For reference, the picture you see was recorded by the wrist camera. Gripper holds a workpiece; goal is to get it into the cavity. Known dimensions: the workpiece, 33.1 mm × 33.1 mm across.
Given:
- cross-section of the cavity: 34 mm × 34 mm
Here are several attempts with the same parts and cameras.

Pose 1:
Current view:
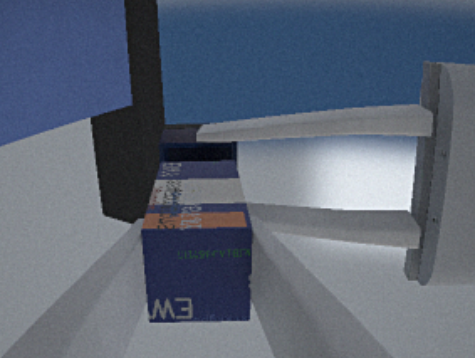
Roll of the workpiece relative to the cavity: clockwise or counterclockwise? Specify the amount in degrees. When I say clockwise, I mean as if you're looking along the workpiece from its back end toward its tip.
0°

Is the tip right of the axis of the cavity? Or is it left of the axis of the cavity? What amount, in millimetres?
0.0 mm

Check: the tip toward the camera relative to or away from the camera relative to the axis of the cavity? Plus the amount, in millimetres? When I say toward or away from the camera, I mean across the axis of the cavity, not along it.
0.0 mm

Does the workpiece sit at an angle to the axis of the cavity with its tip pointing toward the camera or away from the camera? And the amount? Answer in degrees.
0°
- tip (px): (198, 196)

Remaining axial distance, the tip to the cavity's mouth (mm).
Hard to tell from this far: probably 13 to 38 mm. A closer look would help.

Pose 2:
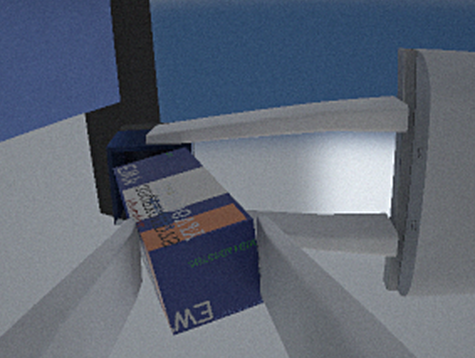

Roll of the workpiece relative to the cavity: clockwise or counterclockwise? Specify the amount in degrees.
counterclockwise, 9°

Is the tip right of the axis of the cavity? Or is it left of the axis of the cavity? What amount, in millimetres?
right, 3.6 mm

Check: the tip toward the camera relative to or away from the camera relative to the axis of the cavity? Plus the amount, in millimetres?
toward, 1.2 mm
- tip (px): (157, 191)
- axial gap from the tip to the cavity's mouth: 7.5 mm

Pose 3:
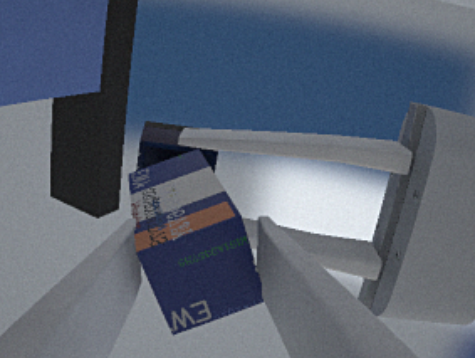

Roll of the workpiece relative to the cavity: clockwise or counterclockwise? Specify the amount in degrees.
counterclockwise, 26°

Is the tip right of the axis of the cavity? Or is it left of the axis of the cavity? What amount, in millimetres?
right, 0.4 mm

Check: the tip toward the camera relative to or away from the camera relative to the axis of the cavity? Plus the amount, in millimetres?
toward, 2.6 mm

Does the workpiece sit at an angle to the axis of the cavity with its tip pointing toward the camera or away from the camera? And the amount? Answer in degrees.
toward, 1°
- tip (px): (175, 194)

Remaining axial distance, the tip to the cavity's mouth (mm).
Hard to tell from this far: probably 12 to 37 mm. A closer look would help.

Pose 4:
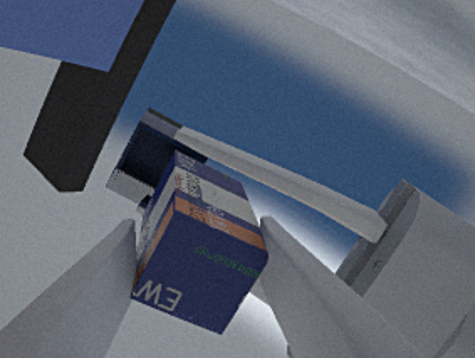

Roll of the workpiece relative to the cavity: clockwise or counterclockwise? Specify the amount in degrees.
counterclockwise, 2°

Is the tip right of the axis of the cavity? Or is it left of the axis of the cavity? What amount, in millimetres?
right, 18.8 mm

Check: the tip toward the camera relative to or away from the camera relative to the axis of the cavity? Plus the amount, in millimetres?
away, 2.0 mm

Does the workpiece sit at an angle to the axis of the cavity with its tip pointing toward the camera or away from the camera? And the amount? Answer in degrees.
0°
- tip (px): (191, 197)

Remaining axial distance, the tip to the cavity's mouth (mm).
Hard to tell from this far: probably 14 to 39 mm. A closer look would help.

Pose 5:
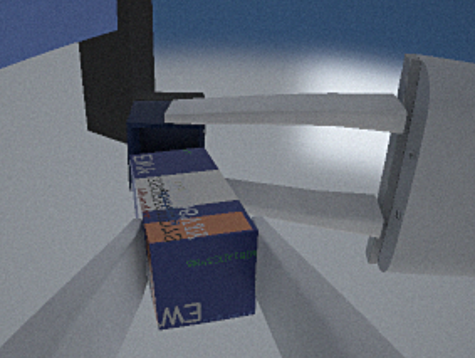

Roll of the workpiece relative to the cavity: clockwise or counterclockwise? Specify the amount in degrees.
counterclockwise, 3°

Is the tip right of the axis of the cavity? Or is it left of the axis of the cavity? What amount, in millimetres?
right, 3.2 mm

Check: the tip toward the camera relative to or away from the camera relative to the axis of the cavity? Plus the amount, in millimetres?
toward, 2.0 mm

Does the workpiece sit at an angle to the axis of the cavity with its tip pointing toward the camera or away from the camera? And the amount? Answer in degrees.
away, 6°
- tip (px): (169, 185)
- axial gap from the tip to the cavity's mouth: 30.0 mm

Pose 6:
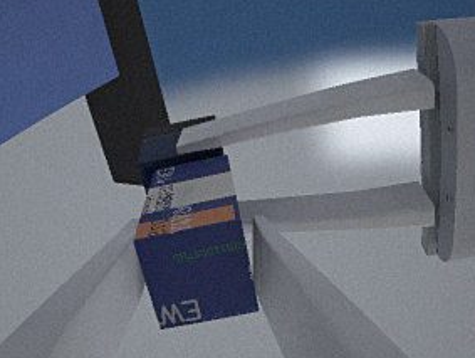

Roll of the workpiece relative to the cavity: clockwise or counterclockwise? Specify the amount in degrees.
counterclockwise, 1°

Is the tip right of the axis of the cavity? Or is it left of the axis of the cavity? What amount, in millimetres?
right, 4.7 mm

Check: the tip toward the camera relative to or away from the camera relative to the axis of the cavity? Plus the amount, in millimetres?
toward, 0.5 mm

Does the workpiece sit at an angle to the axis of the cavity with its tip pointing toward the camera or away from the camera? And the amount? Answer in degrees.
away, 7°
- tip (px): (199, 196)
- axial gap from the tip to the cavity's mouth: 4.7 mm

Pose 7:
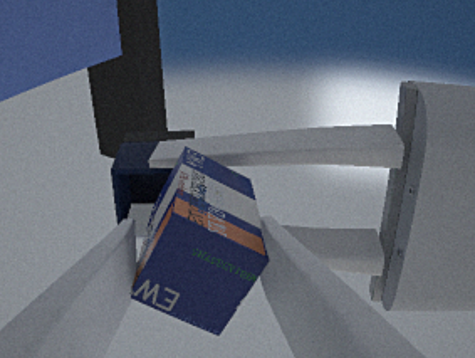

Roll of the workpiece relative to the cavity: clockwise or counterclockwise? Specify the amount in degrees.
clockwise, 29°

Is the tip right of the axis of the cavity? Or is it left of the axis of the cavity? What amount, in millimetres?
right, 21.6 mm

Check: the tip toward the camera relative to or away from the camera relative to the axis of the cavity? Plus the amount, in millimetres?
toward, 14.8 mm

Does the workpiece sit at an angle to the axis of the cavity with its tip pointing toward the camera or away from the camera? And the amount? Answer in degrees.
away, 7°
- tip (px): (201, 193)
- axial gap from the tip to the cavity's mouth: 10.8 mm

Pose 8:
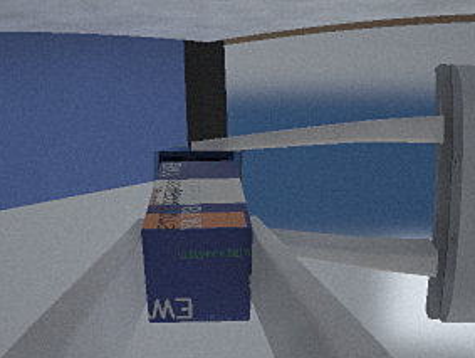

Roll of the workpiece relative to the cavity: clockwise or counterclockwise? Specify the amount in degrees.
0°

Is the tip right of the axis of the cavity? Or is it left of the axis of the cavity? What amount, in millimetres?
right, 4.5 mm

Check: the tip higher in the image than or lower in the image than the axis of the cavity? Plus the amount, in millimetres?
lower, 0.4 mm

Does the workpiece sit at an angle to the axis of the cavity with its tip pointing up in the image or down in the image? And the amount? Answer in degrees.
up, 11°
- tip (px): (198, 196)

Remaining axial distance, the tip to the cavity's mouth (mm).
Hard to tell when looking along the axis: probably 0 to 24 mm. A side view would settle it.
